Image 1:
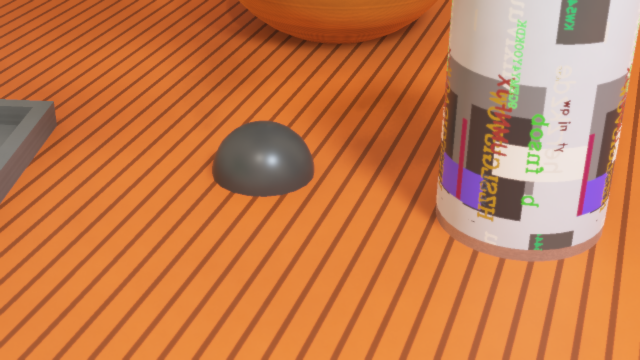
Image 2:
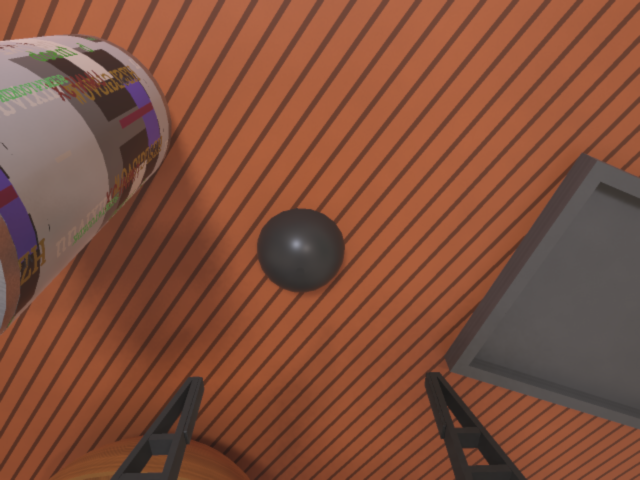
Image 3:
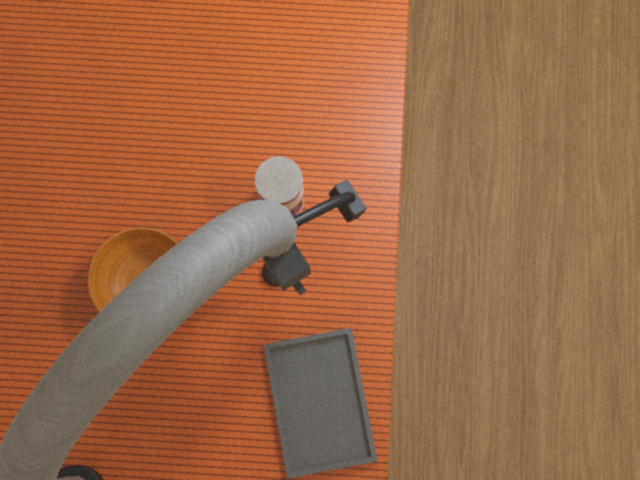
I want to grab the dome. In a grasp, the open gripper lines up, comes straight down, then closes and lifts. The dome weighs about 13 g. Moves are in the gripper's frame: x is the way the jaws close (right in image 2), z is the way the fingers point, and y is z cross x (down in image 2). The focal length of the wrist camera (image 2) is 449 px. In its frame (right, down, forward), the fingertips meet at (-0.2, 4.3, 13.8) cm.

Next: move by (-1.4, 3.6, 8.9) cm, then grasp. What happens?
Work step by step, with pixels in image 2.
Open fingertips: (221, 307) and (352, 305)
Their height above the table: 0.8 cm
Way in: clear.
Between the pads: nothing. They close 0.7 cm to the side of it.
Answer: The fingers miss it, and close on air.

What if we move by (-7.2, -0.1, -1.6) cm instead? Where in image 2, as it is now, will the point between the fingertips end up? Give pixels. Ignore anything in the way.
(50, 427)
